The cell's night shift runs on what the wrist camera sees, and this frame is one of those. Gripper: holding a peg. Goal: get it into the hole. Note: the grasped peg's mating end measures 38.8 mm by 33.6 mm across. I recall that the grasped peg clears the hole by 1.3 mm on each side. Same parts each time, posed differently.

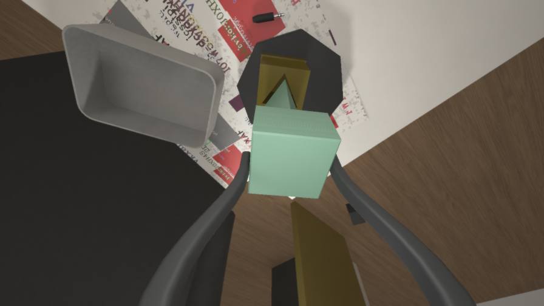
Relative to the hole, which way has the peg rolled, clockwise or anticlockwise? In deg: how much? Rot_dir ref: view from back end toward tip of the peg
Anticlockwise, 0.7 deg

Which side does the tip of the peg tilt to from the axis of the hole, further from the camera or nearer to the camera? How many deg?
Nearer, 2.3 deg

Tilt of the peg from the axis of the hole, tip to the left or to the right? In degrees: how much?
Left, 0.4 deg

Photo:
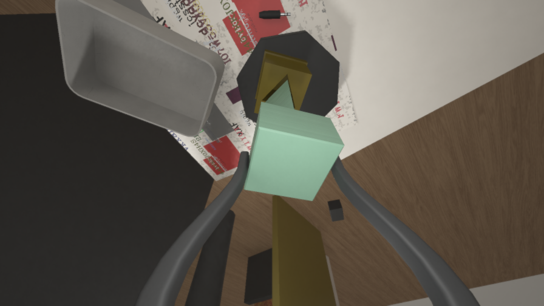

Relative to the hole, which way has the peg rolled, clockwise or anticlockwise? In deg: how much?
0.0 deg

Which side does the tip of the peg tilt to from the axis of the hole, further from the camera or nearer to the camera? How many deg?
0.0 deg

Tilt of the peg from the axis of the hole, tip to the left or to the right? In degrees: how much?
Left, 0.1 deg

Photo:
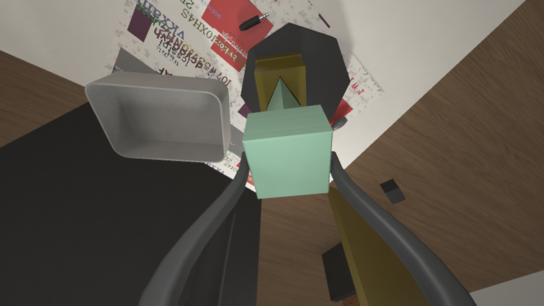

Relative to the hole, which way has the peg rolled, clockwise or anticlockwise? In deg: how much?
0.0 deg

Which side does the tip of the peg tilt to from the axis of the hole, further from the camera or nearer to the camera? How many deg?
Nearer, 0.4 deg

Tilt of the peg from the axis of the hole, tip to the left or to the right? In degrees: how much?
0.0 deg

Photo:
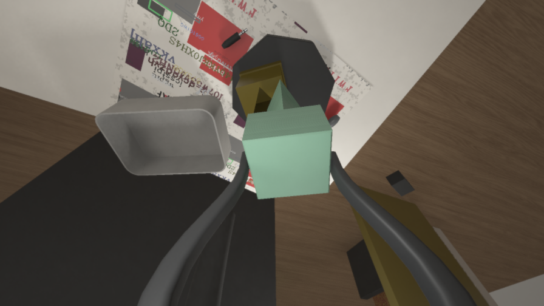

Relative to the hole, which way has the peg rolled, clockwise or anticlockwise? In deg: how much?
Clockwise, 7.1 deg

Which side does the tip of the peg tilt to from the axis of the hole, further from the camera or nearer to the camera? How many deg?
0.0 deg

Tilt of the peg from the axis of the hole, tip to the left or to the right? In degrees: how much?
0.0 deg

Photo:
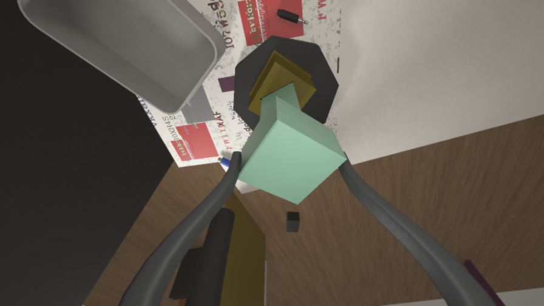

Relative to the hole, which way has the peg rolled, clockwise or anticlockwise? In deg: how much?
0.0 deg

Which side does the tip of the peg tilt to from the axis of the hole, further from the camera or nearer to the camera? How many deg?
0.0 deg

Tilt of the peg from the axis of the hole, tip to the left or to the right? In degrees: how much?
Left, 0.1 deg
